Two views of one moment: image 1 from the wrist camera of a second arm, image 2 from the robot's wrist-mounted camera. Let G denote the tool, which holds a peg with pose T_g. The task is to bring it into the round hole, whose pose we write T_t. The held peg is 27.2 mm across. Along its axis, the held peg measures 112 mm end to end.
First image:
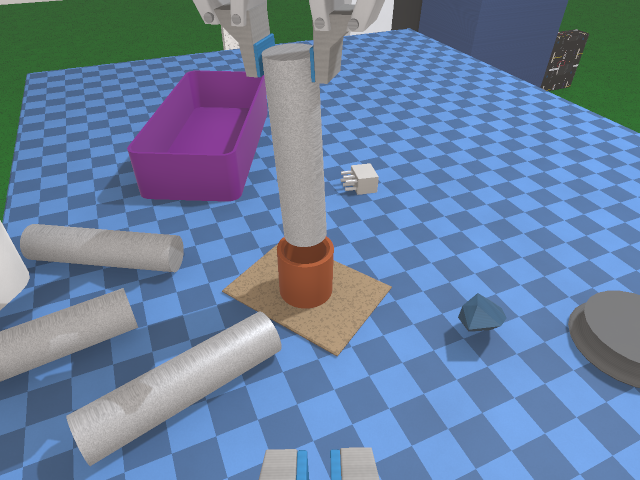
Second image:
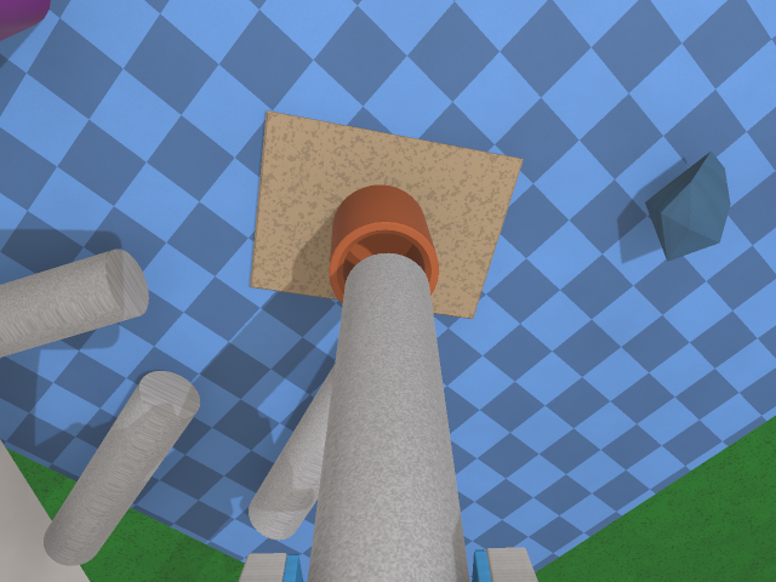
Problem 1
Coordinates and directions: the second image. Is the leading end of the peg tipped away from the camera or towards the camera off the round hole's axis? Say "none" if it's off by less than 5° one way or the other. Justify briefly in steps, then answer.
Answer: If it were straight, the peg would be seen about 29° from end-on
It's seen about 30° from end-on
Its rear end leans 30 - 29 = 1° away from the camera, so its leading end points towards the camera
=> none
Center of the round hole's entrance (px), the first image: [305, 247]
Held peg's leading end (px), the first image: [305, 233]
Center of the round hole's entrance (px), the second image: [384, 273]
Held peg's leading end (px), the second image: [387, 291]
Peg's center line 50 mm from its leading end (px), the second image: [387, 394]
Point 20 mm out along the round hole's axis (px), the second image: [387, 303]
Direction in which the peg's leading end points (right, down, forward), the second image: [0.00, -0.50, 0.87]
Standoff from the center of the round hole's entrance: 12.0 mm
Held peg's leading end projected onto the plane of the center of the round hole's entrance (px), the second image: [385, 274]
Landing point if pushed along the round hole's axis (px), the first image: [305, 247]
